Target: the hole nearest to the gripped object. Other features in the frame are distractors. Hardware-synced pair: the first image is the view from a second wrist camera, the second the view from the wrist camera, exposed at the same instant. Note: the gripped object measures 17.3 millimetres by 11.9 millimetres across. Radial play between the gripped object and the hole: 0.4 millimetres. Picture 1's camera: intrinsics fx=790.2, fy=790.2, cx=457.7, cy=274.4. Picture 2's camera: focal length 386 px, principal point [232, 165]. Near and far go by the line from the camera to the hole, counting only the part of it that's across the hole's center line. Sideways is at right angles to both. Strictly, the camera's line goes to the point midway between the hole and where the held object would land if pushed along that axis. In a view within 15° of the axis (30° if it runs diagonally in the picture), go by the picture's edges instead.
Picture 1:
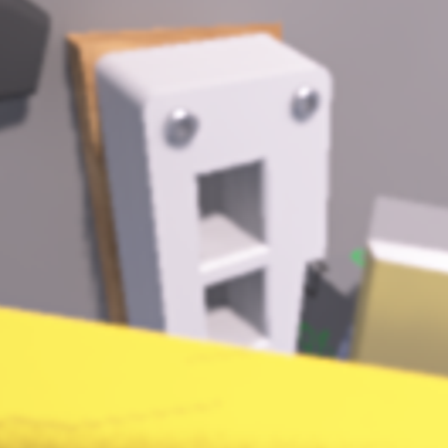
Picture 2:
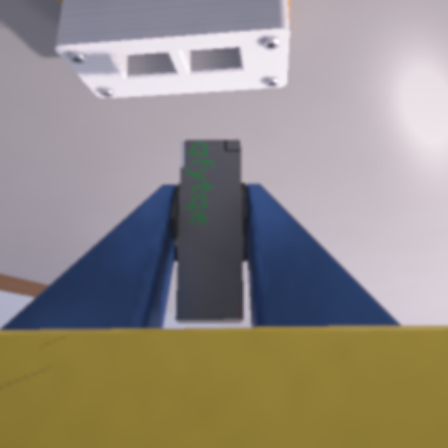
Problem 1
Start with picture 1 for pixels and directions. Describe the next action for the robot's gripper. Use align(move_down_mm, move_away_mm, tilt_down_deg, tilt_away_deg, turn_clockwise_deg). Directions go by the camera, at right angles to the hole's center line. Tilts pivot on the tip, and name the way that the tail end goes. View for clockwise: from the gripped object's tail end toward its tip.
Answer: align(-0.1, -0.1, 0, 0, -6)
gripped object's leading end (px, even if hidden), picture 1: [328, 298]
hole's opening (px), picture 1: [234, 214]
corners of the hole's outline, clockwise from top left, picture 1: [197, 177], [265, 161], [266, 247], [203, 267]
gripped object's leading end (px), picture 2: [212, 145]
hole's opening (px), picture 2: [212, 61]
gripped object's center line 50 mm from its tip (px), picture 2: [210, 321]
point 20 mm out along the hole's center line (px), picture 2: [212, 116]
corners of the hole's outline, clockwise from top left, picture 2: [181, 52], [238, 48], [241, 70], [189, 73]
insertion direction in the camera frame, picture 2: [-0.01, -0.95, 0.31]
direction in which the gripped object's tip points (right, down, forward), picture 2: [-0.01, -0.95, 0.31]
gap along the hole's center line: 29.5 mm
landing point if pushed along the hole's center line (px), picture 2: [212, 61]
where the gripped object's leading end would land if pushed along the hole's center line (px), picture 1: [233, 215]
